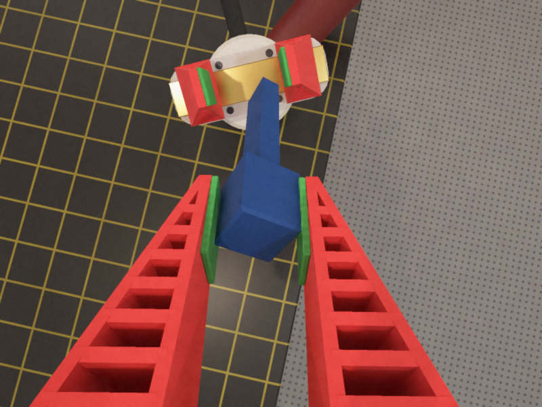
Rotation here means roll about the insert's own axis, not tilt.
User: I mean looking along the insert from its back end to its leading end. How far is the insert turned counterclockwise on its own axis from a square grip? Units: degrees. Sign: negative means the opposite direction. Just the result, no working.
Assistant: -28

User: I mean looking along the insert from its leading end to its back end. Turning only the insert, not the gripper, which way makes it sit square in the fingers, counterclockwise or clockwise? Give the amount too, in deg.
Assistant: Clockwise, 28 deg
